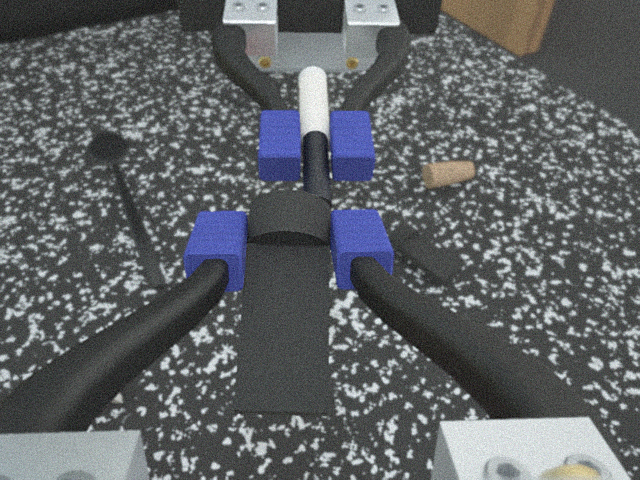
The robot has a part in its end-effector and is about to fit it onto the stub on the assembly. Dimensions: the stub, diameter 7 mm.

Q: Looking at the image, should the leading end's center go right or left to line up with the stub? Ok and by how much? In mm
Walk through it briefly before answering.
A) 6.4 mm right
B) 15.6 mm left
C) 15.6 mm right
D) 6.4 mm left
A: Leading end at (290, 209), stub at (317, 206)
Gap along the axis ≈ 9.7 mm
Pushed straight on, it lands at (290, 179)
Its miss has a component of 26.8 px left
Scale that way ≈ 4.21 px/mm
Offset = 26.8 / 4.21 = 6.4 mm
Final answer: A
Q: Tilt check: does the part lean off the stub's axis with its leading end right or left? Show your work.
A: Leading end at (290, 209)
30 mm back along its center line: (284, 344)
If it were straight, that would be at (289, 329)
The difference has a component of 7.0 px left
At about 5.29 px/mm, that's 7.0 / 5.29 = 1.3 mm
Its tail end leans asin(1.3 / 30) = 2° that way, so its leading end points right
Final answer: right
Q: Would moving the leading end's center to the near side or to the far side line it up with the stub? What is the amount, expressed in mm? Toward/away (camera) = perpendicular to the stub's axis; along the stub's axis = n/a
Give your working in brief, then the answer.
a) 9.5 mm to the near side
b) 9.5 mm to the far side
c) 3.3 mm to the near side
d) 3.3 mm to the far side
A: Leading end at (290, 209), stub at (317, 206)
Gap along the axis ≈ 9.7 mm
Pushed straight on, it lands at (290, 179)
Its miss has a component of 28.2 px to the near side
Scale that way ≈ 2.98 px/mm
Offset = 28.2 / 2.98 = 9.5 mm
Final answer: b
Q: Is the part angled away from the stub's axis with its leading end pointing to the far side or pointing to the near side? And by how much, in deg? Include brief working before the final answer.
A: If it were straight, the part would be seen about 47° from end-on
It's seen about 61° from end-on
Its tail end leans 61 - 47 = 14° to the far side, so its leading end points to the near side
Final answer: 14 degrees to the near side
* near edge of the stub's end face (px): (317, 196)
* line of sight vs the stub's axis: 47 degrees
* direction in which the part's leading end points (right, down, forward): [0.02, -0.90, 0.43]
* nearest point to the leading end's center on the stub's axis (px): (319, 237)
